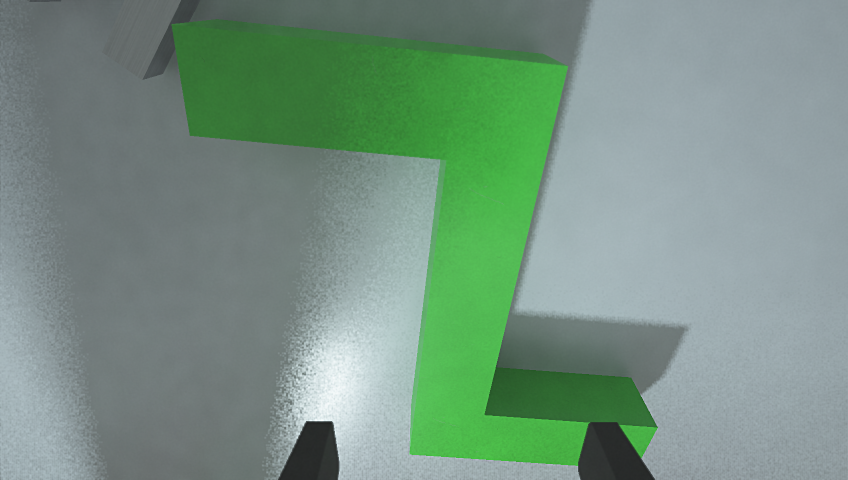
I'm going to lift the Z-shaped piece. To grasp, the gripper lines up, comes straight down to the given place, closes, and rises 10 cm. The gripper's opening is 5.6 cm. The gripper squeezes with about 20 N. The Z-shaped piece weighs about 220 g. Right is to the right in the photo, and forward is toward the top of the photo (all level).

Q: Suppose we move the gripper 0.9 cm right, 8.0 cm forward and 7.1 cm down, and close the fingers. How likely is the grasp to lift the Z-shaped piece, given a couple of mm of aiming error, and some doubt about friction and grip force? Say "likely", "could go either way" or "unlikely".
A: unlikely
